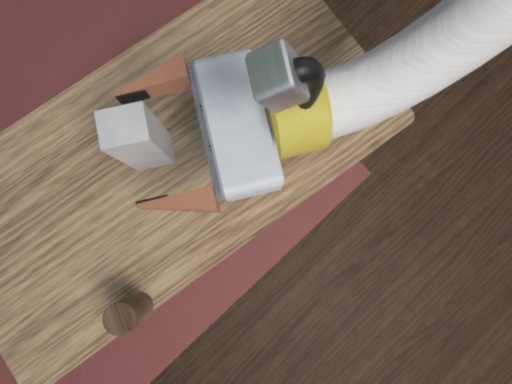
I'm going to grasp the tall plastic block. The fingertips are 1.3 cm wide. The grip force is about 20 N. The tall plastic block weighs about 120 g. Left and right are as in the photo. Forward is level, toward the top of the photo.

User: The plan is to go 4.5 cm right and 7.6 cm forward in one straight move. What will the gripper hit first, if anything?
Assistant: Nothing
